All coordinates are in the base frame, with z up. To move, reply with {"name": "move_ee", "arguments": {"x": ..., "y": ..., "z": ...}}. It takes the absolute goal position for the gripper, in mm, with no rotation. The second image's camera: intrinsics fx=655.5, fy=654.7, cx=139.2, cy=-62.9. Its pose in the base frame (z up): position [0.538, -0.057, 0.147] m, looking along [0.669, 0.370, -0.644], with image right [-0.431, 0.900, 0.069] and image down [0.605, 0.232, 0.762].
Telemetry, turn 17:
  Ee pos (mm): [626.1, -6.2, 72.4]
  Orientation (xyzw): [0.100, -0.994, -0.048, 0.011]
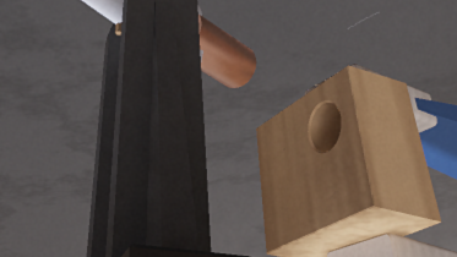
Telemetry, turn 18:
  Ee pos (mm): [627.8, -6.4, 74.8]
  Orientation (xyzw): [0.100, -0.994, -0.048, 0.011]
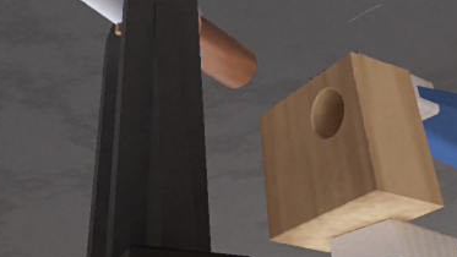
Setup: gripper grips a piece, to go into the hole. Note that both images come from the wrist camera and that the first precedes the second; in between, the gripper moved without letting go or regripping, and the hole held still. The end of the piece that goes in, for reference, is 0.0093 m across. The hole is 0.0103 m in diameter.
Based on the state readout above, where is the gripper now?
[627.8, -6.4, 74.8]
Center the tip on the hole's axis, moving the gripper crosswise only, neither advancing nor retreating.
{"name": "move_ee", "arguments": {"x": 627.9, "y": -6.9, "z": 79.6}}
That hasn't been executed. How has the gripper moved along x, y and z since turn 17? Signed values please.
[1.7, -0.2, 2.4]
